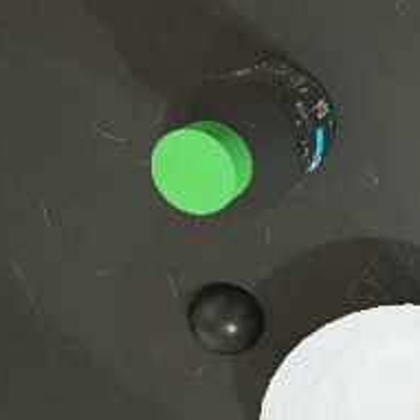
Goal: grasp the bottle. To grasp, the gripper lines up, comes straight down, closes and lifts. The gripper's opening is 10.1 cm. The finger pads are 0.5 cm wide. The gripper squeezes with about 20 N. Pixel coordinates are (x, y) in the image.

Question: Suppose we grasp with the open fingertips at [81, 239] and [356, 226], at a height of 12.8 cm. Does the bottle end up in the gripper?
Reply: No
